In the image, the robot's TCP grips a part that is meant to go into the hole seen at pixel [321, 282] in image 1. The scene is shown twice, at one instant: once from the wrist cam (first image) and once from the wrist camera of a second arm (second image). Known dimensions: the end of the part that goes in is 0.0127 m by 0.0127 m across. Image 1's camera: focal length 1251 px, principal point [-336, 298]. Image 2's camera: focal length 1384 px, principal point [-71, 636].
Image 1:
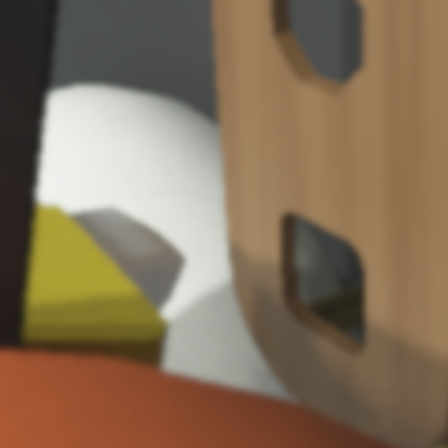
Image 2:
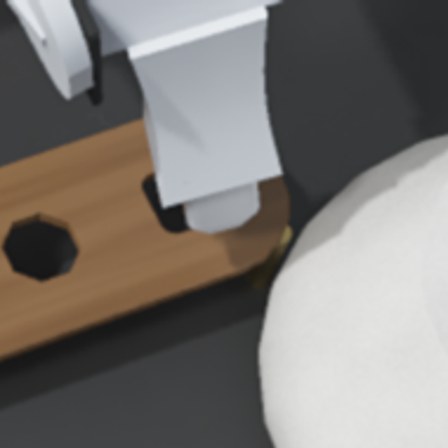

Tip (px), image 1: [159, 264]
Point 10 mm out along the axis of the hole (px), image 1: [239, 310]
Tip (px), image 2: [221, 213]
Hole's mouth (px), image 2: [185, 196]
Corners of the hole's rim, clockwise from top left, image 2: [135, 178], [202, 155], [235, 214], [167, 238]
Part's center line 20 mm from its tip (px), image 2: [210, 139]
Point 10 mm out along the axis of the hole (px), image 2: [195, 163]
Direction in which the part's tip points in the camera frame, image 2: [0.29, 0.36, 0.89]
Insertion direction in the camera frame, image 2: [-0.01, 0.30, 0.95]
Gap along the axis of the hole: 12.1 mm
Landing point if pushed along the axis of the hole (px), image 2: [208, 251]
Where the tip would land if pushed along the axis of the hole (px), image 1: [251, 234]

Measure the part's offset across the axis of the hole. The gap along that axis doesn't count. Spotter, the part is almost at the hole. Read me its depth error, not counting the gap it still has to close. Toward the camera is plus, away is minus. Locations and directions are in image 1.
-10.1 mm

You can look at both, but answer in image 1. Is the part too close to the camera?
No.

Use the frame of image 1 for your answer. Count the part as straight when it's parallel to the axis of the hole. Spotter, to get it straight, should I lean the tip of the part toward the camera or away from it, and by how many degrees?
Toward the camera, 17°

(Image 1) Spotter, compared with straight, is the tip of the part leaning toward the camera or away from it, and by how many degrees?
Away from the camera, 17°

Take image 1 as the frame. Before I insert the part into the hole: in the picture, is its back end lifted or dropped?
Lifted

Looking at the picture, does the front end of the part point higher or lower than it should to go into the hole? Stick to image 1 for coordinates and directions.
lower

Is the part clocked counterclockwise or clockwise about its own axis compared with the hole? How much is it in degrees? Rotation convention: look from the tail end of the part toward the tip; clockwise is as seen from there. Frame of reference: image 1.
15° clockwise

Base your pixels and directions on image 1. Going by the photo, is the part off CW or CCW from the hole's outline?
It's off 15° CW.

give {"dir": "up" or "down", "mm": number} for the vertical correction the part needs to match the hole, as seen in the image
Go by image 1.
{"dir": "down", "mm": 7.9}

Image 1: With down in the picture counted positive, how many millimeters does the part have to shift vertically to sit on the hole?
7.9 mm

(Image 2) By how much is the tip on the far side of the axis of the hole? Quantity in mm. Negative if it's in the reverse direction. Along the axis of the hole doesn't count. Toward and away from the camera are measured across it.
-10.3
